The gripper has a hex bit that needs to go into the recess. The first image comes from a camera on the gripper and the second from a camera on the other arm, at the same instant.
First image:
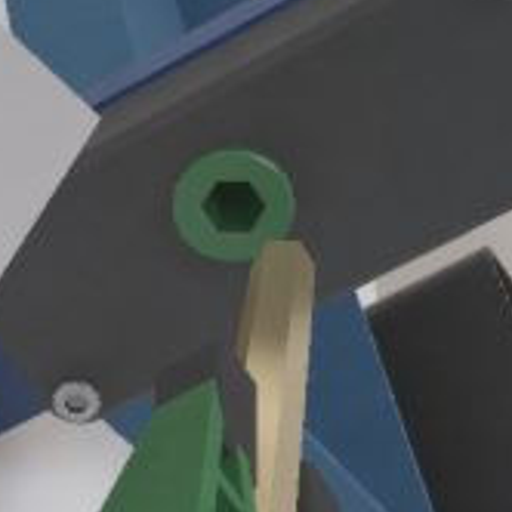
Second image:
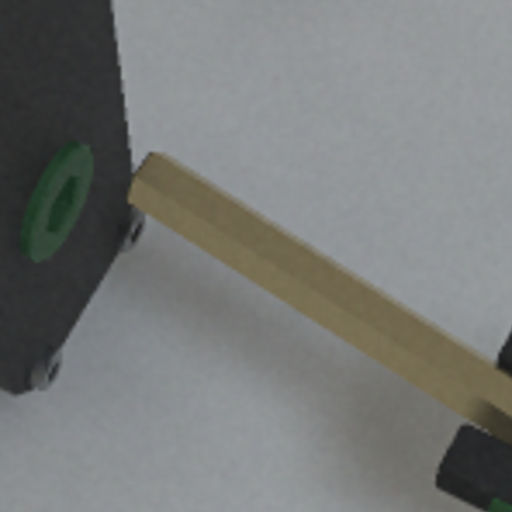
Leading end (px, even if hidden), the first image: (283, 264)
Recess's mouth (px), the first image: (233, 208)
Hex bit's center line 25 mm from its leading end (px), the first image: (273, 342)
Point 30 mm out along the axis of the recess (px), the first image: (230, 318)
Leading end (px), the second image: (142, 174)
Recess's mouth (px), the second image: (63, 205)
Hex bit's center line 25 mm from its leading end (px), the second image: (308, 280)
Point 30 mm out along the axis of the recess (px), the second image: (274, 308)
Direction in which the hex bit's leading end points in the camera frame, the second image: [-0.82, -0.55, 0.16]
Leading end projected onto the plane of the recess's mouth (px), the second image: (88, 148)
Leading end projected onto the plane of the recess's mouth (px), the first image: (282, 238)
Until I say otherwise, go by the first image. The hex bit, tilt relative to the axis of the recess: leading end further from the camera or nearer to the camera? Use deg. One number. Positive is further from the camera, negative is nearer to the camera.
+6
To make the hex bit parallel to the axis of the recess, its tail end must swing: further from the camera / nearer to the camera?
Further
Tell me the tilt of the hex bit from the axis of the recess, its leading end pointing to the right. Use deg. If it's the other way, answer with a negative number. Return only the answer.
+4
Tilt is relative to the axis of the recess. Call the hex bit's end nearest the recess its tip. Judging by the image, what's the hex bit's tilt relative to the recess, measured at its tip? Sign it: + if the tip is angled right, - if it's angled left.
4°
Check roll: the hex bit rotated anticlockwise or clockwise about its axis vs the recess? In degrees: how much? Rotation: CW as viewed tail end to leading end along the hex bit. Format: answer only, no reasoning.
1 deg anticlockwise
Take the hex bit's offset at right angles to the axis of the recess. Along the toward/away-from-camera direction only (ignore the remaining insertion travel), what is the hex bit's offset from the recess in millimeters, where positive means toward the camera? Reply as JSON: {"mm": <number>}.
{"mm": -4.3}
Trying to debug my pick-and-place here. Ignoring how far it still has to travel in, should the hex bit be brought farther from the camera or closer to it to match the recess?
Closer
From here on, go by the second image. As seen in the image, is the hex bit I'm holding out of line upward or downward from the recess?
upward
